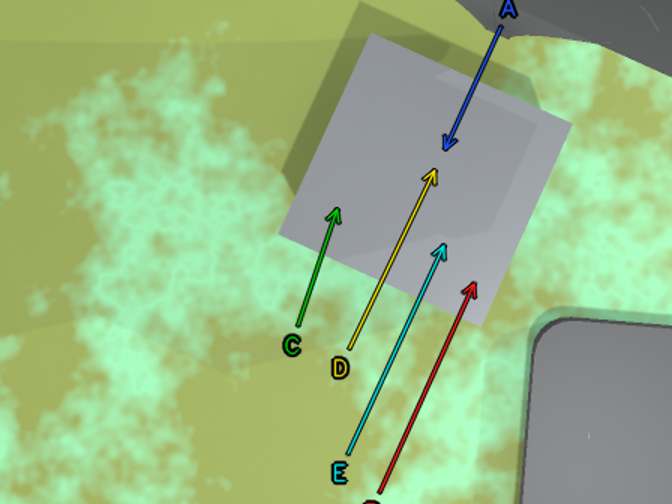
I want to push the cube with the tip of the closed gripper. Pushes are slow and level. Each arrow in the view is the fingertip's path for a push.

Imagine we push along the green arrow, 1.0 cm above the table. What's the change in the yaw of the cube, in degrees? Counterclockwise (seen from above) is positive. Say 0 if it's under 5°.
-14
